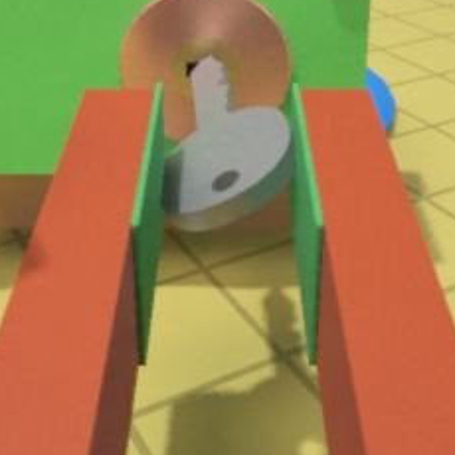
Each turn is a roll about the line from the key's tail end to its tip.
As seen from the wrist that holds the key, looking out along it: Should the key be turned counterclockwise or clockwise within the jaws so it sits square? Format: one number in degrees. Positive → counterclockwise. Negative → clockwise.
-27.2
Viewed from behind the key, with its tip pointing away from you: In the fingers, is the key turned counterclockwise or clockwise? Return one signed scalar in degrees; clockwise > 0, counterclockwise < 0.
-27.2
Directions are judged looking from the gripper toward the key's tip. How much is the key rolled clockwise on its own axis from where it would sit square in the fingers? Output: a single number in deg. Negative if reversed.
-27.2
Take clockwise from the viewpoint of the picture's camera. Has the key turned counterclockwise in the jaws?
Yes
